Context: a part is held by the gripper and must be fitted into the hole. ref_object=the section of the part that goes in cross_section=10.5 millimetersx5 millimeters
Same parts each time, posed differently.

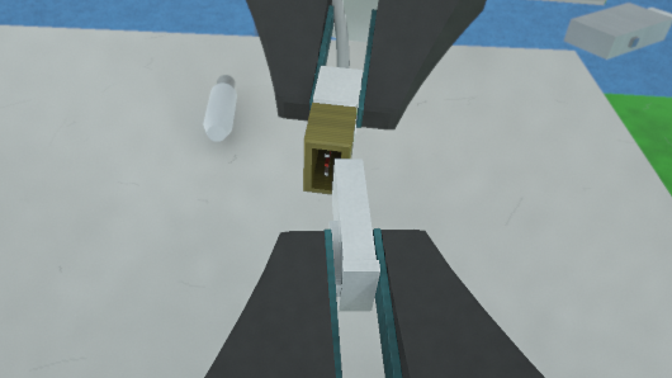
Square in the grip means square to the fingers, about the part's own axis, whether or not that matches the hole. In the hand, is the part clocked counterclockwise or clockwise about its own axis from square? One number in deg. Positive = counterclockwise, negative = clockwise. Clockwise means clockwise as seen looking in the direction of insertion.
0
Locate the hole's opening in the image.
[325, 170]

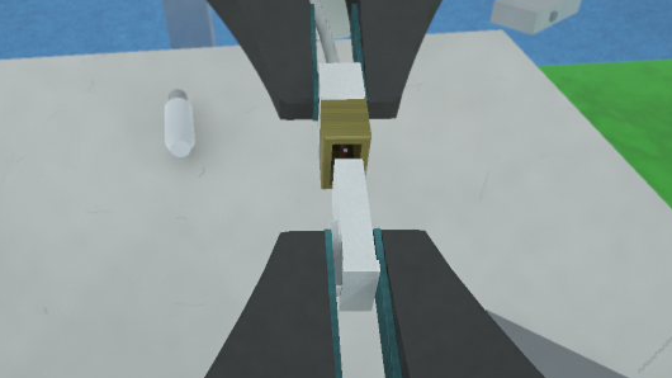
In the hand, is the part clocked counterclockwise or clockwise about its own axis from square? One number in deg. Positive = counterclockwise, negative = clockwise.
0
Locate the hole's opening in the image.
[345, 165]

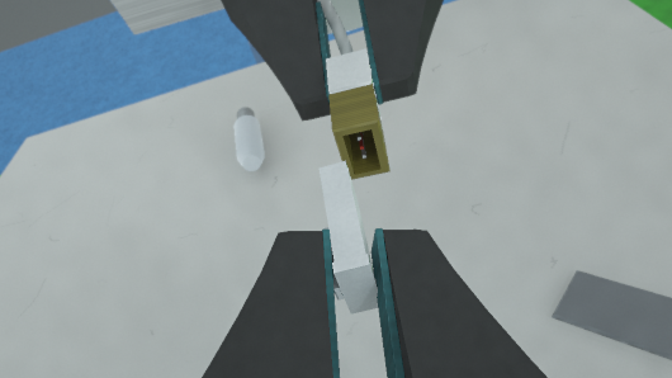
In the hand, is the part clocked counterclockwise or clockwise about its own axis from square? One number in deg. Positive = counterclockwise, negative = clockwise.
+17
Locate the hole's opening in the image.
[362, 153]

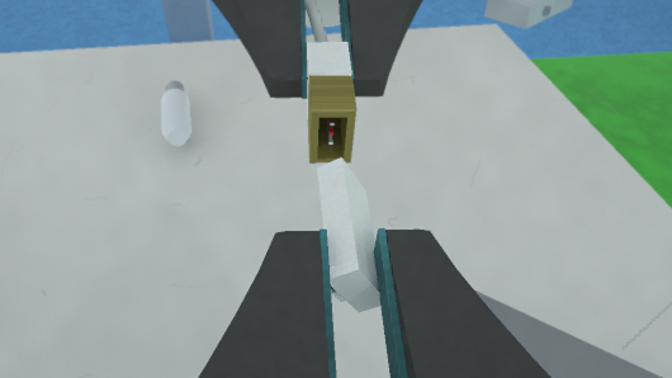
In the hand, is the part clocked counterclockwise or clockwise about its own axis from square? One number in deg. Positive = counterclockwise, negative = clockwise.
+30
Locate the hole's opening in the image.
[331, 138]

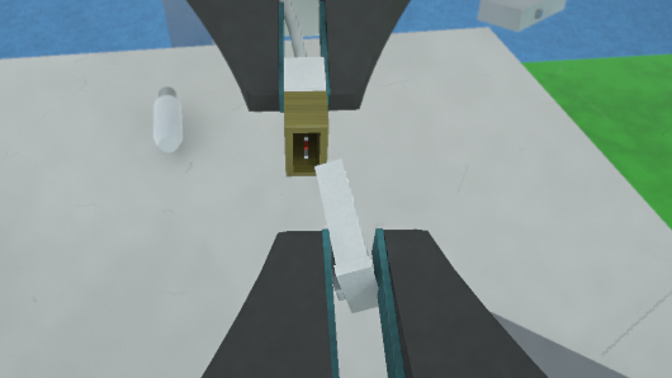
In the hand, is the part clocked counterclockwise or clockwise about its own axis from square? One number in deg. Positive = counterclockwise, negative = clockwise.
+16
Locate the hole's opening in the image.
[306, 153]

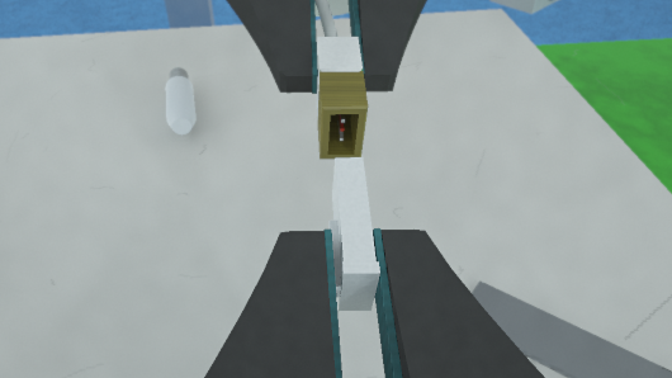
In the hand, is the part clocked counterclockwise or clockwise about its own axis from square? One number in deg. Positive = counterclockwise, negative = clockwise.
0
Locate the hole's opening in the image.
[342, 135]

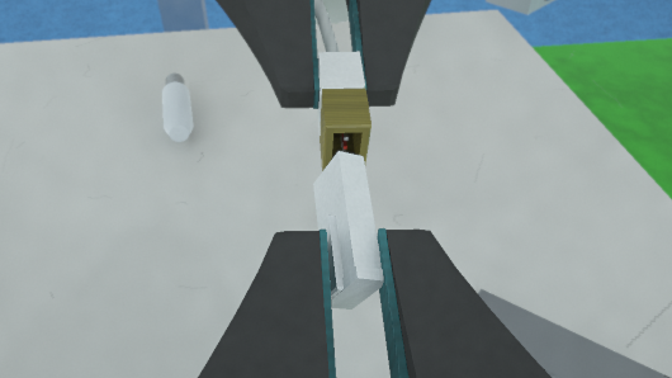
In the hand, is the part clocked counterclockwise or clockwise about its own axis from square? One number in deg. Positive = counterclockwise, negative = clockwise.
-23
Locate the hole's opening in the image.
[345, 153]

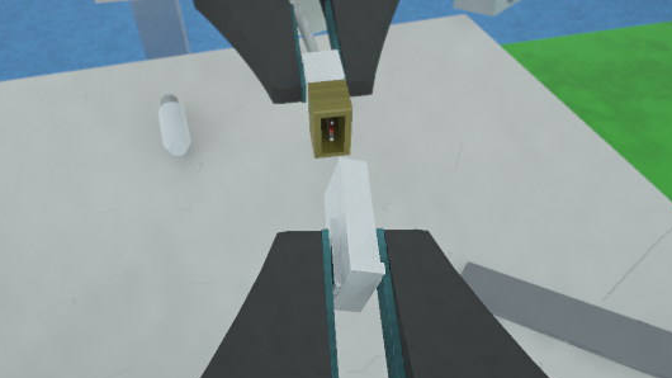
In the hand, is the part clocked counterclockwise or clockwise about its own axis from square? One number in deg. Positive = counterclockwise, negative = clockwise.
-13
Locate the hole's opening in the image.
[333, 135]
